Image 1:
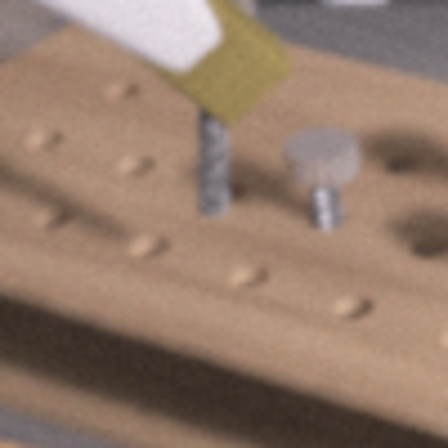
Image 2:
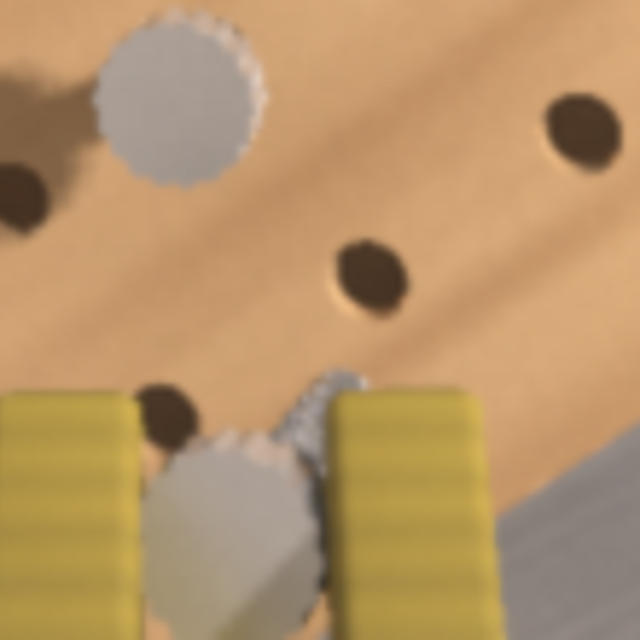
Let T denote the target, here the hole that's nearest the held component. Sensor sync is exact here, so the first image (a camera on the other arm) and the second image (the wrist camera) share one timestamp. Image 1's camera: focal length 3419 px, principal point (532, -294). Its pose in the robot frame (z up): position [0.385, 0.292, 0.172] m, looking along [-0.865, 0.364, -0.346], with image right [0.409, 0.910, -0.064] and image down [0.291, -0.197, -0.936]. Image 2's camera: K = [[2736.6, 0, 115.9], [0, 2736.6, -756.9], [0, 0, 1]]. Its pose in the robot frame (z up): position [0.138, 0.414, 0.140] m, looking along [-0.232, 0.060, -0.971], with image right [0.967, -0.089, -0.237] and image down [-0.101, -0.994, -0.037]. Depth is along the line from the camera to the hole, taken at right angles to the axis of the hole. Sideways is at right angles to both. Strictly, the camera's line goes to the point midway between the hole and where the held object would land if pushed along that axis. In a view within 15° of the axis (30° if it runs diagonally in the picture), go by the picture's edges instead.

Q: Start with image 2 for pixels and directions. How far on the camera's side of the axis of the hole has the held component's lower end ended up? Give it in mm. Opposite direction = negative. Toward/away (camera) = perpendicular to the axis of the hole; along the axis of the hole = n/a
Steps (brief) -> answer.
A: Image 2: tip at (342, 403), hole at (368, 281)
Image 1: tip at (213, 211), hole at (249, 276)
Let g be the gap along the axis, d the offset away from image 2's camera, and s the offset to the right in image 2
s ≈ 1.1 mm
In image 2 it looks 5.0 mm out along the axis: 0.35 g + 0.94 d - 0.01 s = 5.0
In image 1 it looks 6.3 mm out along the axis: 0.87 g + 0.1 d - 0.48 s = 6.3
Solving: g = 7.6 mm, d = 2.5 mm
=> -2.5
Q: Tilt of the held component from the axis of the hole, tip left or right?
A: right
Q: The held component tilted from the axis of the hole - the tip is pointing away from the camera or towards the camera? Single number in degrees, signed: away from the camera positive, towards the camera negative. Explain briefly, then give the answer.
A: Tip at (342, 403)
20 mm back along its center line: (229, 547)
If it were straight, that would be at (254, 613)
The difference has a component of 43.7 px towards the camera
At about 27.16 px/mm, that's 43.7 / 27.16 = 1.6 mm
Its back end leans asin(1.6 / 20) = 5° that way, so its tip points away from the camera
=> 5
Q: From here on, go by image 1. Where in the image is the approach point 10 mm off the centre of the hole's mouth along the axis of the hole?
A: (239, 181)
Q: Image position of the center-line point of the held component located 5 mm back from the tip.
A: (213, 161)
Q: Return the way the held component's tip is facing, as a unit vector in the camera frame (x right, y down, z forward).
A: [-0.02, 0.96, 0.27]
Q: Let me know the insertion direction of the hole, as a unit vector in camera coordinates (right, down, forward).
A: [0.06, 0.94, 0.35]
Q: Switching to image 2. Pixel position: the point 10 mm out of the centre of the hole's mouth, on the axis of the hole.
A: (333, 359)
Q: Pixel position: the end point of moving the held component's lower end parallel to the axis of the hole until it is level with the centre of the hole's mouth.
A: (368, 342)
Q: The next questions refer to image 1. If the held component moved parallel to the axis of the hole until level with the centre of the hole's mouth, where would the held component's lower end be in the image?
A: (220, 282)
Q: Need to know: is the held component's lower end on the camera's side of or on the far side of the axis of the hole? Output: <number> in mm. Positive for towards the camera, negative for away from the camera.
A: 0.5
